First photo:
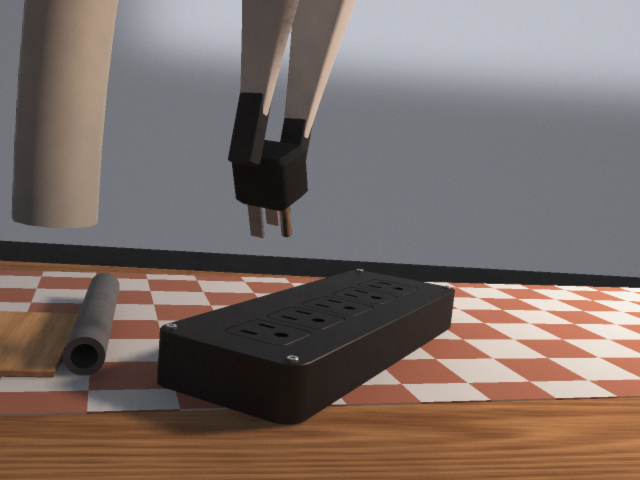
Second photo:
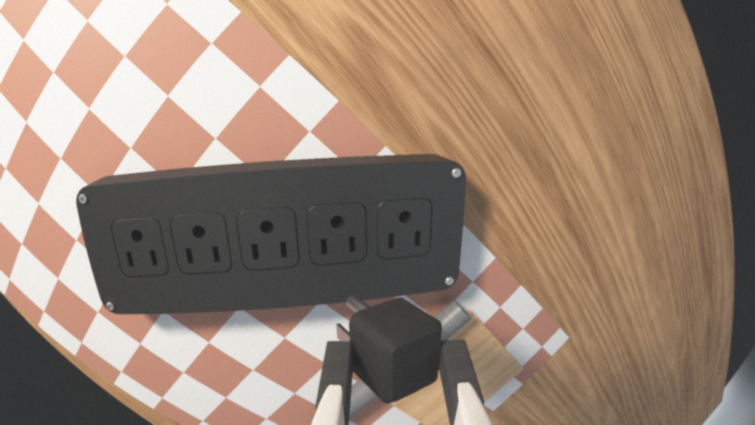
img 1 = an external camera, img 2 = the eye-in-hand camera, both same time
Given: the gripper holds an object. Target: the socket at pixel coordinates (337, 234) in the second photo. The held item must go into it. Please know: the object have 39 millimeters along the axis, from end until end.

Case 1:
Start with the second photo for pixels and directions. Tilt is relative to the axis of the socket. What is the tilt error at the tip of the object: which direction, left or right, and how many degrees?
Left, 21°
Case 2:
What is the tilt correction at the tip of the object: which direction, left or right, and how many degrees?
Right, 21°
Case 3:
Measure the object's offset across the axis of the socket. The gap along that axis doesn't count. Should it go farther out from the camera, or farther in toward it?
Farther in toward the camera, 19 mm.
